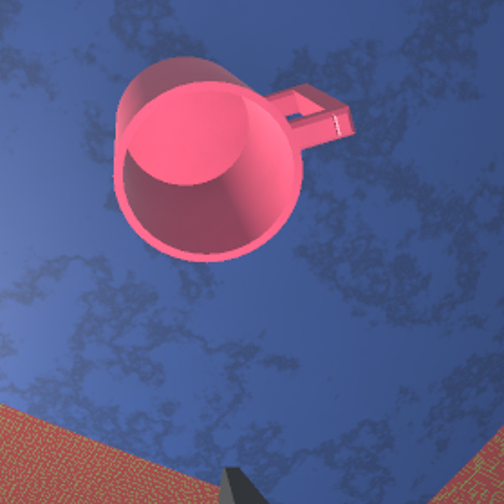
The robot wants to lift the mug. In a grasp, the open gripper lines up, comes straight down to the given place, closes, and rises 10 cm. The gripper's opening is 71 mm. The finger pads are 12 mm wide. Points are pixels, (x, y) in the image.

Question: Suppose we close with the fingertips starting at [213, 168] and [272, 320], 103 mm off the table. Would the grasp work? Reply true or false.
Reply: false
